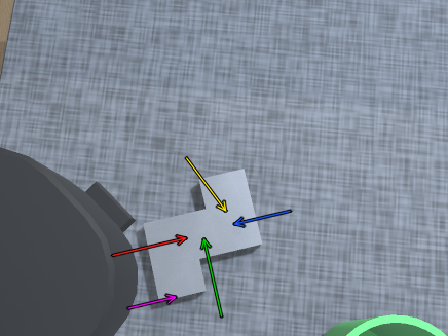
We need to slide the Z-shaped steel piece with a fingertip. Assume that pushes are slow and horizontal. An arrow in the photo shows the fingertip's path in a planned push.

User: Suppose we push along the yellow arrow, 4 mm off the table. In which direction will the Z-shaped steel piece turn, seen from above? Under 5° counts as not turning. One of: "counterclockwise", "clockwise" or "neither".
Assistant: clockwise

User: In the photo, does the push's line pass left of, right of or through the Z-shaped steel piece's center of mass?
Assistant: Right of it

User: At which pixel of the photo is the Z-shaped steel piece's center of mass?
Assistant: (202, 234)

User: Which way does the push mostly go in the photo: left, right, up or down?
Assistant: down

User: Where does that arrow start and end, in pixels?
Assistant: From (186, 157) to (225, 210)
